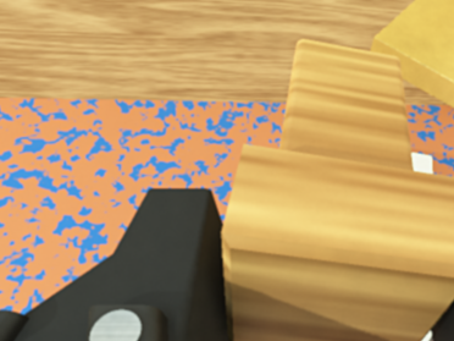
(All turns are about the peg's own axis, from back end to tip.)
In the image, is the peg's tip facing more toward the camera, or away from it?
Away
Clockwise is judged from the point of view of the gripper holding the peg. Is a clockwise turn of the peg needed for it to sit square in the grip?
No
